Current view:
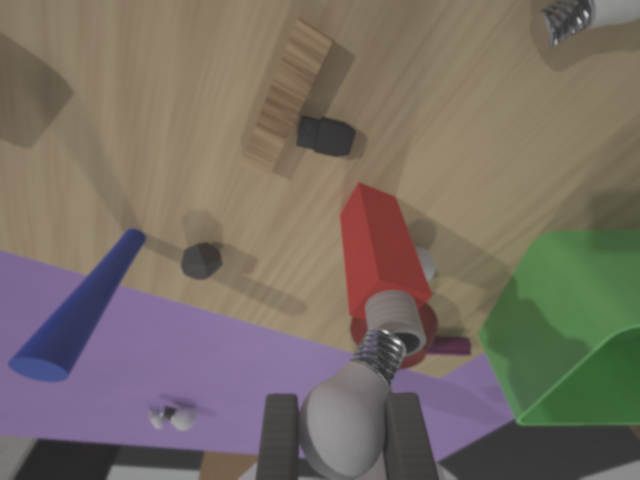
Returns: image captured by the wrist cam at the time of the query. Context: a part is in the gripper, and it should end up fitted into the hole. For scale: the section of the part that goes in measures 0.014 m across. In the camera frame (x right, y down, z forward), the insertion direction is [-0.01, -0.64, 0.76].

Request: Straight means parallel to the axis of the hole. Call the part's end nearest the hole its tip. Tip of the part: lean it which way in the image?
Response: Left
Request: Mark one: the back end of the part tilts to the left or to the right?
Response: left
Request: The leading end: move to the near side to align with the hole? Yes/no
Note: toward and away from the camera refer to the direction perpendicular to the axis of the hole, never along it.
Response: No
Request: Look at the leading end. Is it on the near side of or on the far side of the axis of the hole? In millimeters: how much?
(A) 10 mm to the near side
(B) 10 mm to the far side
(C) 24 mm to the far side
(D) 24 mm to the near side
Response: A
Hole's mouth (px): [398, 344]
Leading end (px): [386, 341]
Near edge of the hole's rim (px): [396, 332]
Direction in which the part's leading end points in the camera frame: [0.56, -0.59, 0.58]
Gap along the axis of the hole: 4 mm
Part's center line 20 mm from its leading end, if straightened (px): [399, 405]
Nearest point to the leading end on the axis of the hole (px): [400, 354]
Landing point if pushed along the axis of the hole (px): [384, 331]
